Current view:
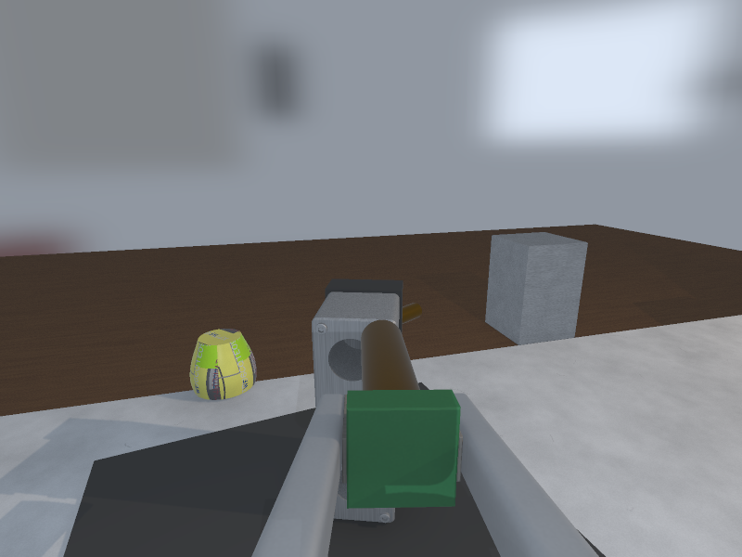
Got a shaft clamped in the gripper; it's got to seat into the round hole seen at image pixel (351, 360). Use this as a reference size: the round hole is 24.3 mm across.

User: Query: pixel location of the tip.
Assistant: [381, 339]
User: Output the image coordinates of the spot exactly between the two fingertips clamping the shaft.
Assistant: [394, 412]
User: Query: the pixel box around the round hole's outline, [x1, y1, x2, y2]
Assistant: [328, 338, 374, 381]
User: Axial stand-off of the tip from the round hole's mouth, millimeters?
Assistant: 6.2 mm
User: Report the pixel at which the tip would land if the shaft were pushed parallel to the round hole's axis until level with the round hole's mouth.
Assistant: [382, 334]
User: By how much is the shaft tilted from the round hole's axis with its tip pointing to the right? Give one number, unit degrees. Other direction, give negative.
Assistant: -6
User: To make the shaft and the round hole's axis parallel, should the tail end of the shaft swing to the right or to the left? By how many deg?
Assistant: 6° left
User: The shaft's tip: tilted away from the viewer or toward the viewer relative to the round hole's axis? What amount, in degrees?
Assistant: 6° away
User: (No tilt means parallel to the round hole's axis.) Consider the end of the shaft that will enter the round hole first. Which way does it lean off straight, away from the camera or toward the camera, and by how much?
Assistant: Away from the camera, 6°
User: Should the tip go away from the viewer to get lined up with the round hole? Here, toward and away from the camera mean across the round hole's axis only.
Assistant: yes
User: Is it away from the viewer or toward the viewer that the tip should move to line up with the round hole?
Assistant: away
